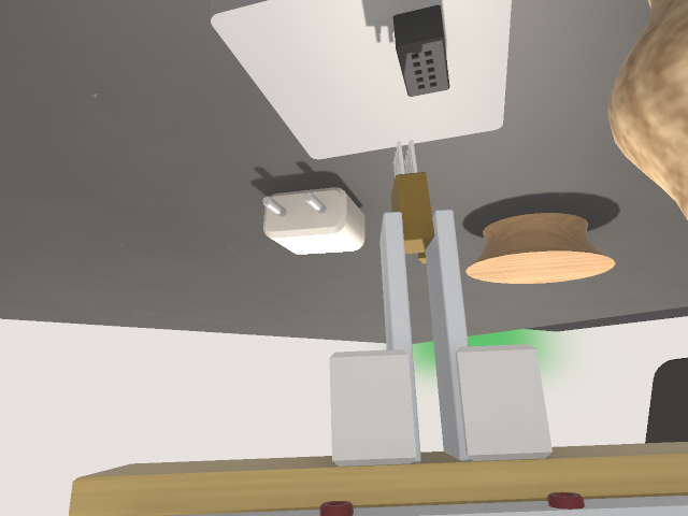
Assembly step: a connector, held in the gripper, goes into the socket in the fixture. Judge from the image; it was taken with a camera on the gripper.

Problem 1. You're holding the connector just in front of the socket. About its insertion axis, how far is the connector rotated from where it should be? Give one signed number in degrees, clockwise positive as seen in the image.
+14°
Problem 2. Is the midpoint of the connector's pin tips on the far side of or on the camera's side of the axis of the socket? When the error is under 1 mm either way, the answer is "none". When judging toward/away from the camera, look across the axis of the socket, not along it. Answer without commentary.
far side
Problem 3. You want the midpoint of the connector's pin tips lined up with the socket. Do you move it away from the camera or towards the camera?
towards
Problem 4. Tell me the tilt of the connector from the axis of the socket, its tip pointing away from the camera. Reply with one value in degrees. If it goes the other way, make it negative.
-5
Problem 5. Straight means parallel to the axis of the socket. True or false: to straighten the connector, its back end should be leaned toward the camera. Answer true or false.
true
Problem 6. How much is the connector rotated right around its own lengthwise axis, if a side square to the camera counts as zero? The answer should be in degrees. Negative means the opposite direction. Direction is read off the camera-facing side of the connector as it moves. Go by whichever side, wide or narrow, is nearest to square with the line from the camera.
9
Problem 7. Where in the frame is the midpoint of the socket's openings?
[424, 71]
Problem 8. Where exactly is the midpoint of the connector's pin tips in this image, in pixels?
[402, 151]
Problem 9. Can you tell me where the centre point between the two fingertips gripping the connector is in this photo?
[413, 225]
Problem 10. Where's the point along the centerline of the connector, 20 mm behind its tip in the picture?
[414, 240]
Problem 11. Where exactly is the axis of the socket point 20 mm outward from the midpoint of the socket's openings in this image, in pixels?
[433, 160]
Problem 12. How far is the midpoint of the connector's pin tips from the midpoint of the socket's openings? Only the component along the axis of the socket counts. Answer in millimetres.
12 mm
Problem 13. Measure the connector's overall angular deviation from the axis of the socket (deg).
5 deg
